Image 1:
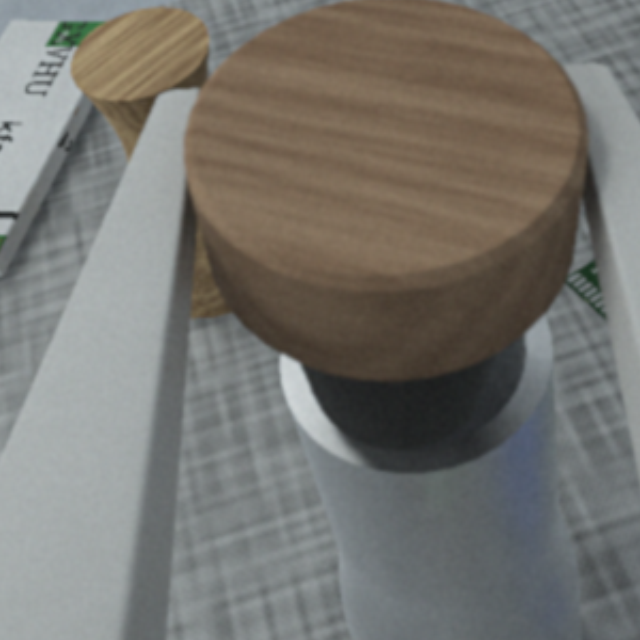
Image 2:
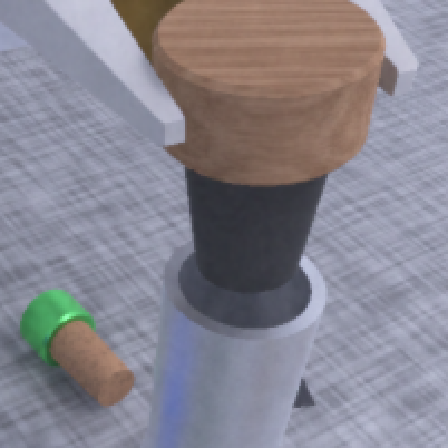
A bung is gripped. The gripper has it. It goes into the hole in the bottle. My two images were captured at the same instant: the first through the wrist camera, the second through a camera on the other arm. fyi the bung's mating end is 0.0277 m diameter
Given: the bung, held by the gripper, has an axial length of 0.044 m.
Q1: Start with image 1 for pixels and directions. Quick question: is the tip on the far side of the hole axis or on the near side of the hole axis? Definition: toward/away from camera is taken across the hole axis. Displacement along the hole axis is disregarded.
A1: Near side
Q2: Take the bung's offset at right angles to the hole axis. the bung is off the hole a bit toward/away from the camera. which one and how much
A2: toward, 4 mm
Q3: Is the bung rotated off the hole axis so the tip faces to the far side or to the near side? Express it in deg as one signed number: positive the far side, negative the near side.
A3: 2.6
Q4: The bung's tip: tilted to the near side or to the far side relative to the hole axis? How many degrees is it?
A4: 2.6 degrees to the far side
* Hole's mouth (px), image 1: (413, 348)
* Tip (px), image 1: (397, 368)
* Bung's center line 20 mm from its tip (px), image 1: (391, 271)
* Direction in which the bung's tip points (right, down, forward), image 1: [0.08, 0.69, 0.72]
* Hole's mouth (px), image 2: (245, 283)
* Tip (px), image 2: (247, 259)
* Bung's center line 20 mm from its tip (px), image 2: (255, 170)
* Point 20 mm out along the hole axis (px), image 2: (262, 197)
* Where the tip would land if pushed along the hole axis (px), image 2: (245, 268)
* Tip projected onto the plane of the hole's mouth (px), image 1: (400, 379)
